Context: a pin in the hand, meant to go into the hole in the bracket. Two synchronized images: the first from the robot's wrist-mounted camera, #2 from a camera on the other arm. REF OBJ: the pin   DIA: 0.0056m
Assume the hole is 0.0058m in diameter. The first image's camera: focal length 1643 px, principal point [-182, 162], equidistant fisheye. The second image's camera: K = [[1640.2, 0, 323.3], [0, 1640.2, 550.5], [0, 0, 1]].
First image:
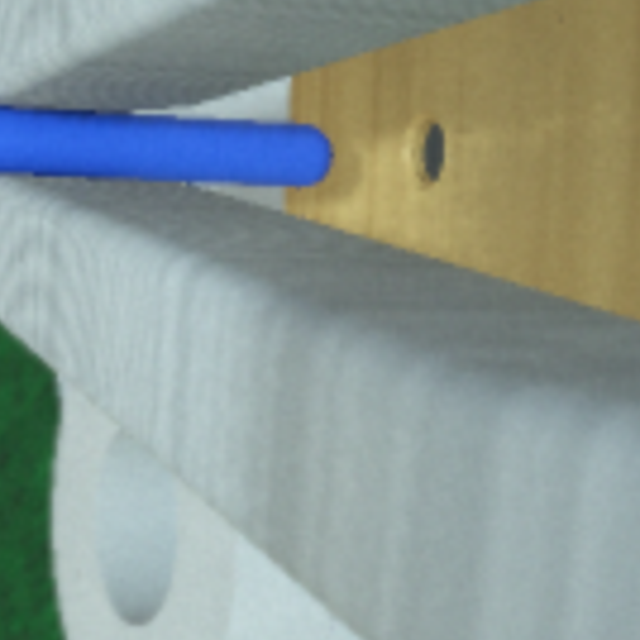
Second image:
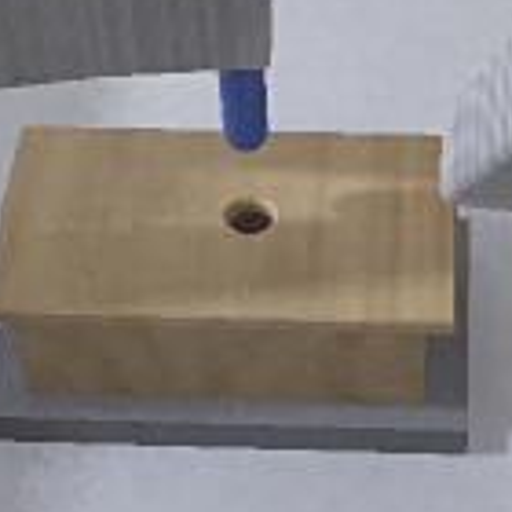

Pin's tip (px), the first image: [328, 156]
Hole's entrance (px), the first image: [423, 151]
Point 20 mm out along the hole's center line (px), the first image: [229, 140]
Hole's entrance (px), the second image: [250, 214]
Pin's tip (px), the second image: [246, 147]
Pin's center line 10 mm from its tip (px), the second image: [242, 79]
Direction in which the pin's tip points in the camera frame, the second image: [0.02, 0.60, 0.80]
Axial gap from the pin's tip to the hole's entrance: 10.1 mm
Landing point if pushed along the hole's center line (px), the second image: [251, 209]
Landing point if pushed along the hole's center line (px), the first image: [422, 161]

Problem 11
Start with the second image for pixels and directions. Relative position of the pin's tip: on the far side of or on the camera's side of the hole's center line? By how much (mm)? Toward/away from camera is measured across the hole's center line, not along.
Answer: Far side, 1.0 mm

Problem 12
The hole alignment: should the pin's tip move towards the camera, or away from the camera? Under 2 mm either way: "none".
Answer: none
